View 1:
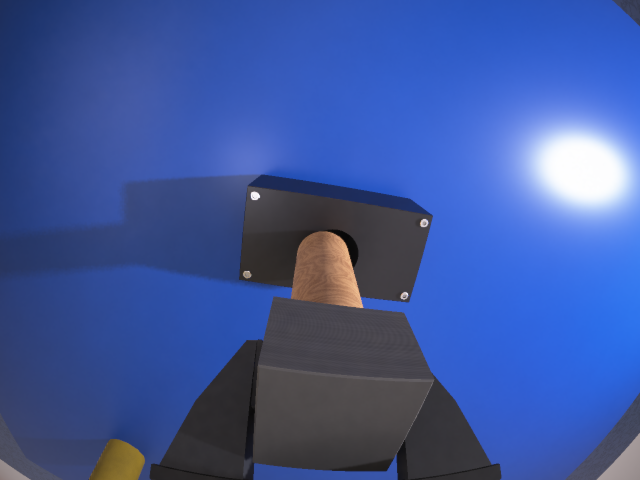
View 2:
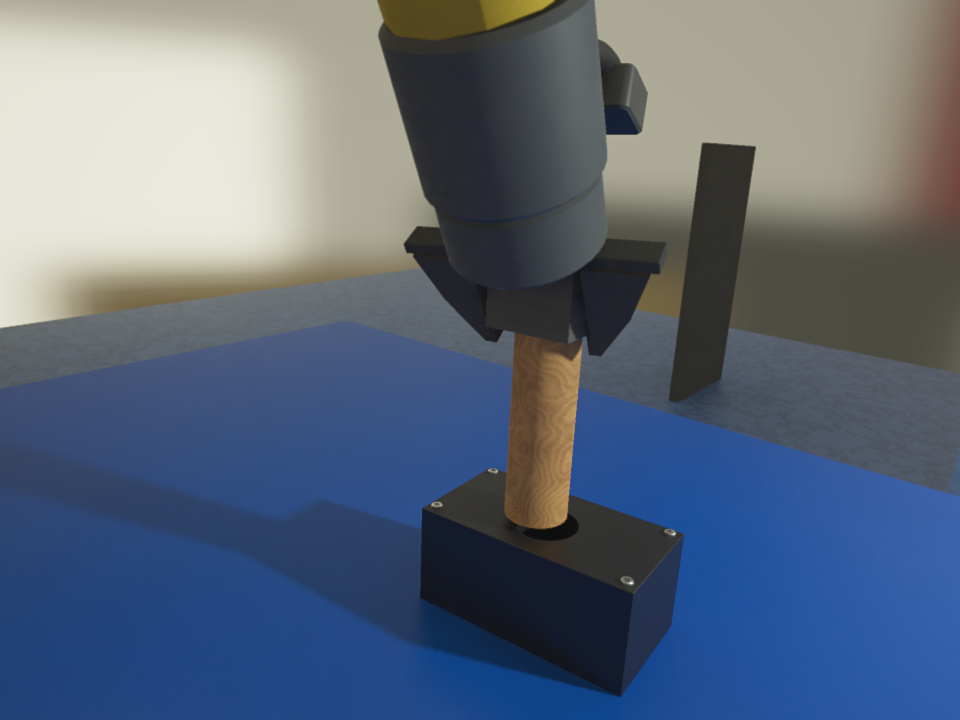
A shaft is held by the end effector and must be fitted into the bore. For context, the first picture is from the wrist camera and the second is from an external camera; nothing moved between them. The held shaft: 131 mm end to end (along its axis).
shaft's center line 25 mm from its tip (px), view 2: [538, 467]
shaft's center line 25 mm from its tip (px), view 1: [323, 272]
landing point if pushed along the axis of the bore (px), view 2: [535, 519]
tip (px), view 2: [535, 512]
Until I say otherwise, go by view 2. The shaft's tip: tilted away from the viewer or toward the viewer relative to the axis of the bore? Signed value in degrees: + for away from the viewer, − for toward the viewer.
0
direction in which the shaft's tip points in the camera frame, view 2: [-0.04, 0.96, 0.29]
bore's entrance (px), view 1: [332, 254]
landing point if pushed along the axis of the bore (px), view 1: [322, 253]
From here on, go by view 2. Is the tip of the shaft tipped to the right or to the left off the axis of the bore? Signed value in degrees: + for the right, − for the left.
0
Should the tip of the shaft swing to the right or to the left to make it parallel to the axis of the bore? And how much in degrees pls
0°
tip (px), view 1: [322, 255]
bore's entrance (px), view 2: [545, 523]
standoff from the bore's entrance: 4 mm
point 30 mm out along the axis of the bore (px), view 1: [335, 274]
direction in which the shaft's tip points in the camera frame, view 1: [-0.03, -0.32, 0.95]
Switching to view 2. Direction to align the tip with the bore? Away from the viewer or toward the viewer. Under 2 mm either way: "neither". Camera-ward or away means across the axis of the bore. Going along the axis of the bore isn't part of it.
toward
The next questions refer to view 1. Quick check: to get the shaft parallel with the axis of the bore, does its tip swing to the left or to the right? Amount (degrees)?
0°
